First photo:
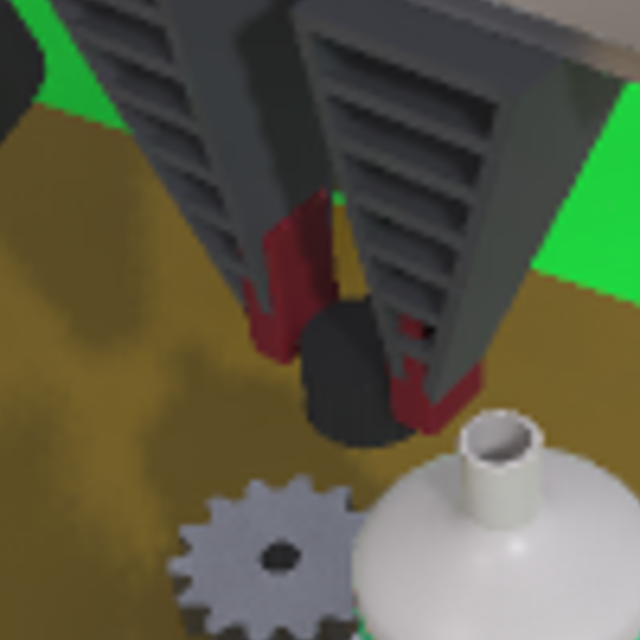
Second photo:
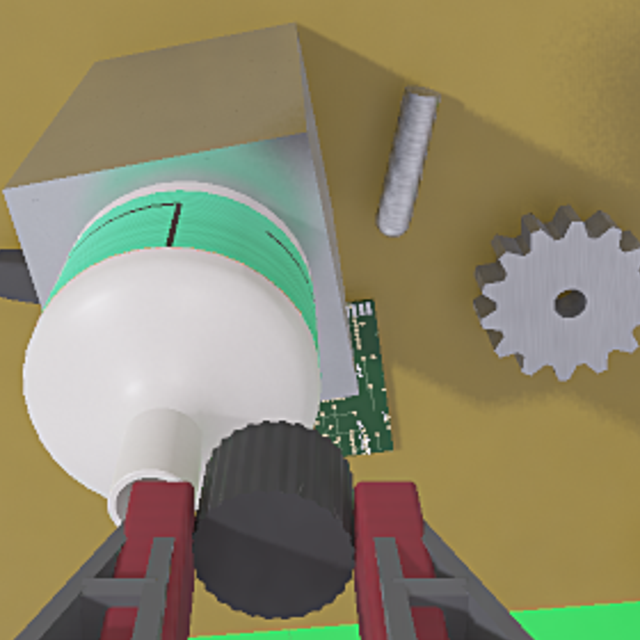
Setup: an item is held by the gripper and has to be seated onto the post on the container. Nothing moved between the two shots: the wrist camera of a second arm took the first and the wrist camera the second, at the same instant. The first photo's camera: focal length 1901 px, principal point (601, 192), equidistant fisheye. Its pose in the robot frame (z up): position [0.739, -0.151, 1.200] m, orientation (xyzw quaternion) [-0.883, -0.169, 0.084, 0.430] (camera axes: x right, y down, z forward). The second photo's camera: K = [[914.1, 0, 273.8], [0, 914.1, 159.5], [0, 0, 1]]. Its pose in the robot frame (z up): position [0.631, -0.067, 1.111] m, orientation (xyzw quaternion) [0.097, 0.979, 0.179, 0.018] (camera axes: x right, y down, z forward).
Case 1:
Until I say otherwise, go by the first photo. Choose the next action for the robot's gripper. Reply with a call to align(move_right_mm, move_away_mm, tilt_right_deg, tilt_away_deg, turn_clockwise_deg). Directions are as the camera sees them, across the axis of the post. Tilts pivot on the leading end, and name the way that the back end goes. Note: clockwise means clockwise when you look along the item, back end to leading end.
align(16.7, -4.2, -3, 2, 0)
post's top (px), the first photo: (499, 438)
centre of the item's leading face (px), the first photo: (368, 402)
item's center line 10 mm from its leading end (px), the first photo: (366, 347)
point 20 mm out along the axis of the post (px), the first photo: (493, 325)
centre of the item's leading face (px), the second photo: (278, 482)
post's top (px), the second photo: (151, 507)
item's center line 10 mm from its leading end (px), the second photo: (273, 548)
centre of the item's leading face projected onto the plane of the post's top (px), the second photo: (278, 455)
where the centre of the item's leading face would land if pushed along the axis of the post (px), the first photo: (371, 426)
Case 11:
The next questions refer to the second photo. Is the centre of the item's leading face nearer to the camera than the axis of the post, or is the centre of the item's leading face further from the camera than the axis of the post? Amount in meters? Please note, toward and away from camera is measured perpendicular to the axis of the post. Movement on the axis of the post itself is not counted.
nearer, 0.0090 m
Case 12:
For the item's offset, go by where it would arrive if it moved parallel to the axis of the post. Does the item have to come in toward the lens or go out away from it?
out
